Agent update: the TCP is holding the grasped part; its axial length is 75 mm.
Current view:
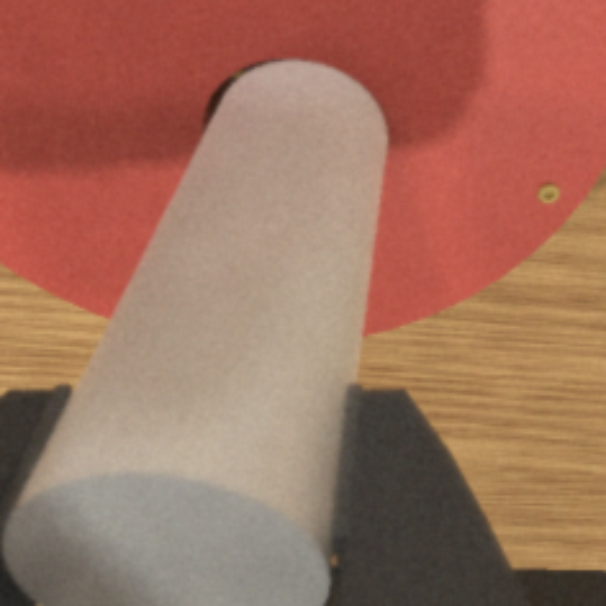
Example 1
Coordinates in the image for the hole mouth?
(289, 135)
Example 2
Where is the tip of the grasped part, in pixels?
(302, 136)
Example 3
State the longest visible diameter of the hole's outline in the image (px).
173
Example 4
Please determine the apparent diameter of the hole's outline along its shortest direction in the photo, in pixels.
145
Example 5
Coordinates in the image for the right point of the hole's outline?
(373, 145)
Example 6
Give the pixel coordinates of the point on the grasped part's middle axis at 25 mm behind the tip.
(274, 227)
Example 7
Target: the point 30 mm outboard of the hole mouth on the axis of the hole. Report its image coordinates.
(273, 242)
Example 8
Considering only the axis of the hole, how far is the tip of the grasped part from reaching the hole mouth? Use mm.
1.9 mm
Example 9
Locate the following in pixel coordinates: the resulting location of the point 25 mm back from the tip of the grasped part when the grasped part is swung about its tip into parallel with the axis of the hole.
(292, 223)
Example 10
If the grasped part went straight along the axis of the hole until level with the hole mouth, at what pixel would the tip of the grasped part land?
(302, 131)
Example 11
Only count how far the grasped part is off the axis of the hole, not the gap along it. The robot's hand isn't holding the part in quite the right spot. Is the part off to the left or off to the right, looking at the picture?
It's off to the right.
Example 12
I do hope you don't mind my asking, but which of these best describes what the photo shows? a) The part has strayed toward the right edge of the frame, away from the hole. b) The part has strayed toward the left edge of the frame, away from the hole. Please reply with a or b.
a
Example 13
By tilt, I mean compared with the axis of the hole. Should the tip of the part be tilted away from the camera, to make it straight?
Yes
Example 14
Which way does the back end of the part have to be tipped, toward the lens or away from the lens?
Toward the lens
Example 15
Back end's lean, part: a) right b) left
b
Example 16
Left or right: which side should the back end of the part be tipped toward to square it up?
Right
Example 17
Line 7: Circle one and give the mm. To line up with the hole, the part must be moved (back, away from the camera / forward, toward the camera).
Back, away from the camera, 1.2 mm
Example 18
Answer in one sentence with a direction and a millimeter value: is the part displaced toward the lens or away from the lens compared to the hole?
It is displaced 1.2 mm toward the lens.
